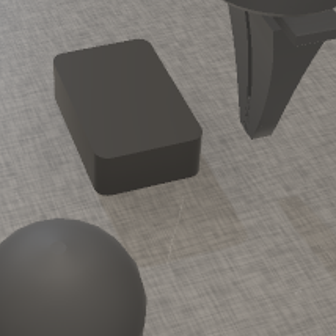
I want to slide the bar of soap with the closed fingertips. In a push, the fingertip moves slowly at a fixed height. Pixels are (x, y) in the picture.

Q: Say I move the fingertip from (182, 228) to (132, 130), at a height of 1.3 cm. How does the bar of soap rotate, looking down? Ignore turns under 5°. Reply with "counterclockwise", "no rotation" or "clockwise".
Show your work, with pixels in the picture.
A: In the picture, it goes mostly up.
The center of mass is at (123, 112).
The push's line passes through the center of mass.
Pushing up, through the center of mass, slides it with almost no turn.
Answer: no rotation
